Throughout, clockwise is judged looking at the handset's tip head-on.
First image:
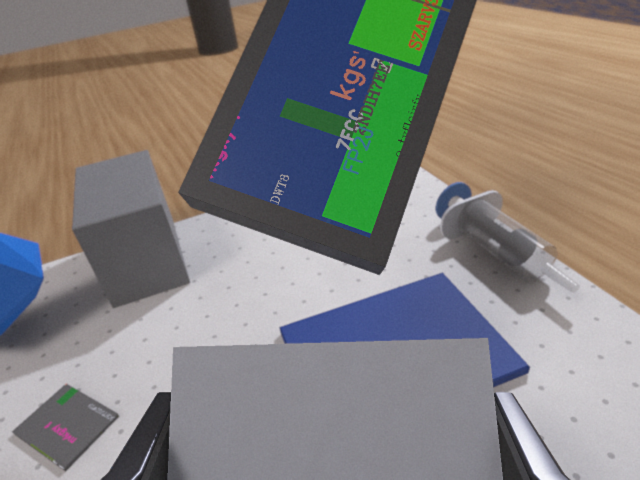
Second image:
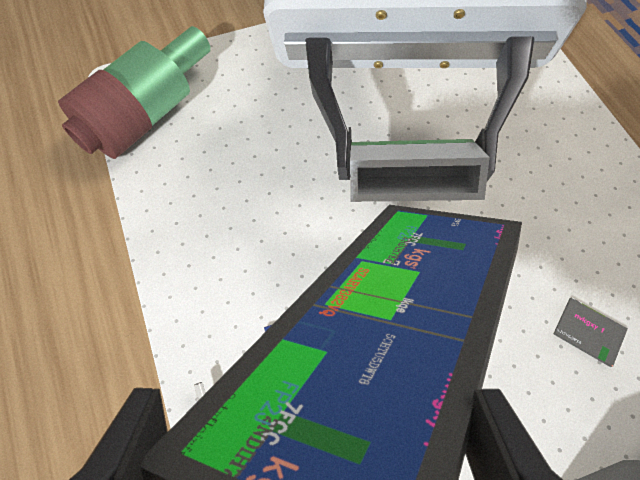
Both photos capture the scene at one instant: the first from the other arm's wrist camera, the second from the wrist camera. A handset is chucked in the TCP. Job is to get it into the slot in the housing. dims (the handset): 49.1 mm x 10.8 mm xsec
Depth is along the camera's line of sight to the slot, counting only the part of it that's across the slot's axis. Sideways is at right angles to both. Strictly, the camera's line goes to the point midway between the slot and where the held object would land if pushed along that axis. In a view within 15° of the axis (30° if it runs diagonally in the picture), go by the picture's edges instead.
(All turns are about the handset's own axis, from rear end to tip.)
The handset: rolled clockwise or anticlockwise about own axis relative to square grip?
Clockwise
